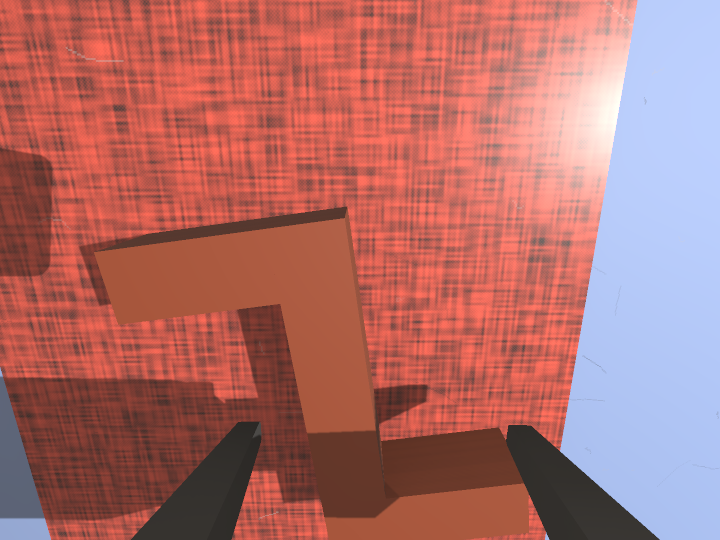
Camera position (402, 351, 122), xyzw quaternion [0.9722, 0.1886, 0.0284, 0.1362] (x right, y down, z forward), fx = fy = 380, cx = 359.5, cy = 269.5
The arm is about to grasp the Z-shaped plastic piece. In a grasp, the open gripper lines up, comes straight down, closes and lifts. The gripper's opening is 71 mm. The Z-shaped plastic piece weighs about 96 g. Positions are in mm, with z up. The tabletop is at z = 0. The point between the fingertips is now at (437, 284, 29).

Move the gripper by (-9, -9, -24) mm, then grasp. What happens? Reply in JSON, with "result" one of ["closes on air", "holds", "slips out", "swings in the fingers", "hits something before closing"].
{"result": "holds"}
